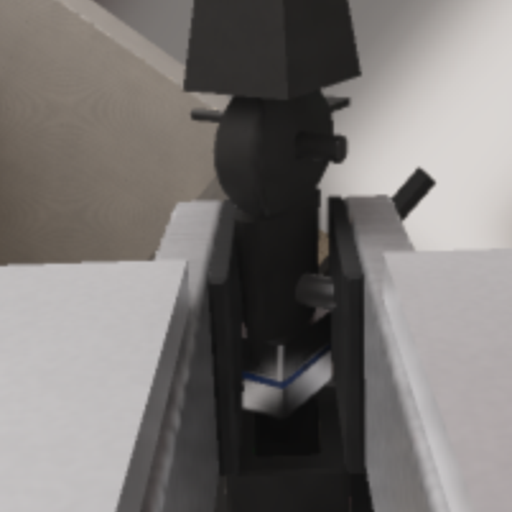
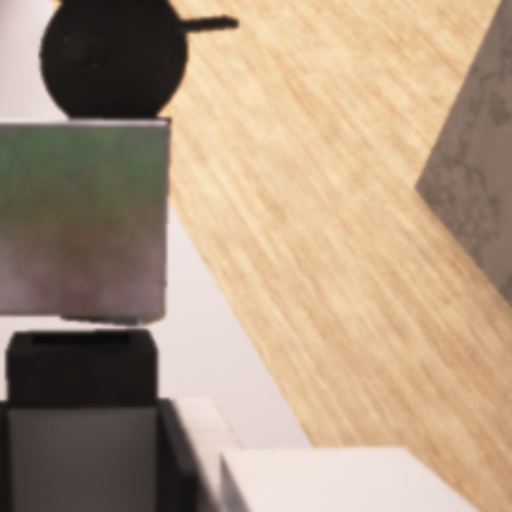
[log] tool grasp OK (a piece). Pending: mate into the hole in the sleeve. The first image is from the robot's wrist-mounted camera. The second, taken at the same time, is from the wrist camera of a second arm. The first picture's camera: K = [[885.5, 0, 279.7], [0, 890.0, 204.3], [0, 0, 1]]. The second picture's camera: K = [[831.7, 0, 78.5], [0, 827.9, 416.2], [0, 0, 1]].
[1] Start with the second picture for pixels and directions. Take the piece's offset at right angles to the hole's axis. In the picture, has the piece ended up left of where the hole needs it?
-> No
